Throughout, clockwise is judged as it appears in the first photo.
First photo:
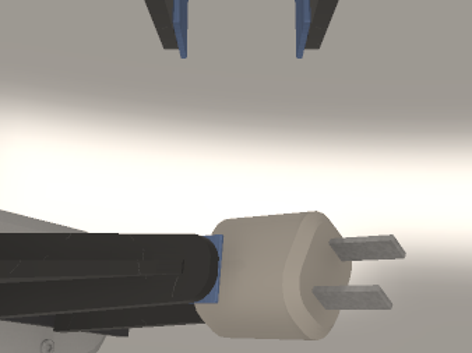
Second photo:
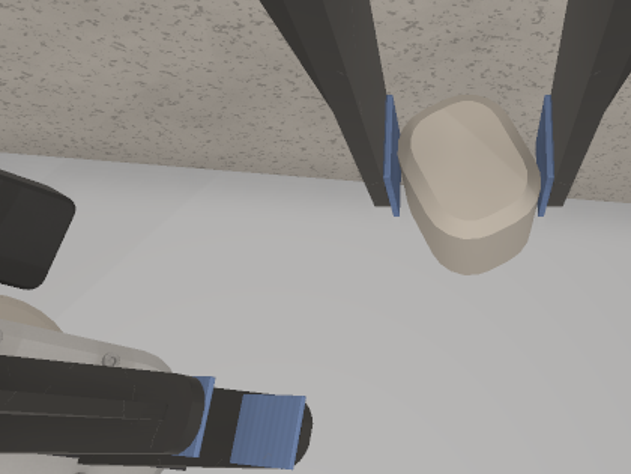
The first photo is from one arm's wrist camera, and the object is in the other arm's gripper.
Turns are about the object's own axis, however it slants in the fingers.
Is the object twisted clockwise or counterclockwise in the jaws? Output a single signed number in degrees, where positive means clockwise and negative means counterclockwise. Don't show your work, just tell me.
28

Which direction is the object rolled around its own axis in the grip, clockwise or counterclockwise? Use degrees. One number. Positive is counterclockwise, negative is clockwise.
-28
